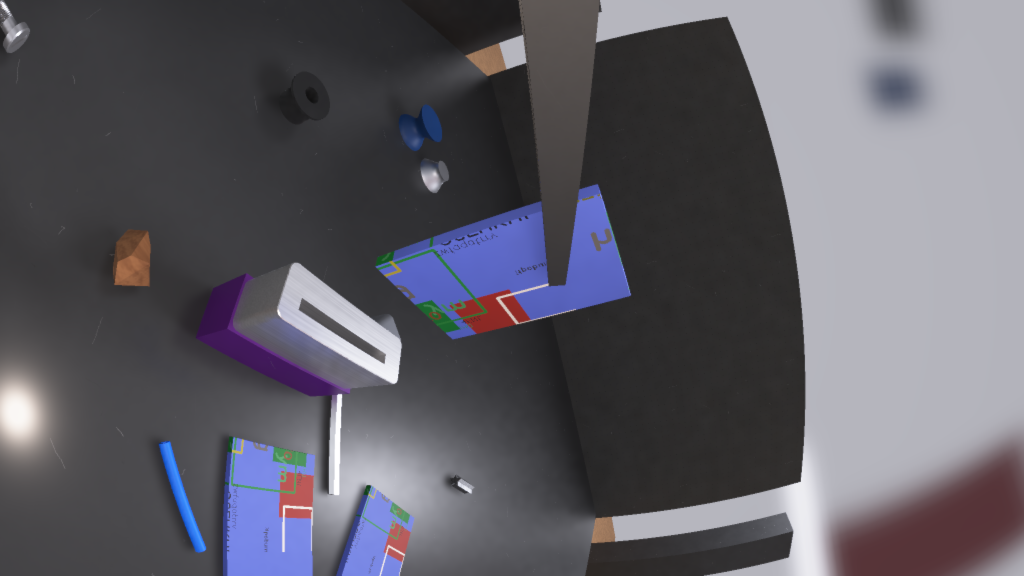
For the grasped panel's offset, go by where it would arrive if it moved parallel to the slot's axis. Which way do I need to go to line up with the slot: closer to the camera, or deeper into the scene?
Closer to the camera.
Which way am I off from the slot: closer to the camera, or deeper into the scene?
Deeper into the scene.
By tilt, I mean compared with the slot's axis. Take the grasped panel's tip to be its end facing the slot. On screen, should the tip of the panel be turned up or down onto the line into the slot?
up
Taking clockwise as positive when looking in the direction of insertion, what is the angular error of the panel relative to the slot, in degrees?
3.3°
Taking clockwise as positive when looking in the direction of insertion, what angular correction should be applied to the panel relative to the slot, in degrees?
-3.3°
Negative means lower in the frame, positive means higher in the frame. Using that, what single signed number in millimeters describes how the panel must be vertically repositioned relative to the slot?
-7.4 mm
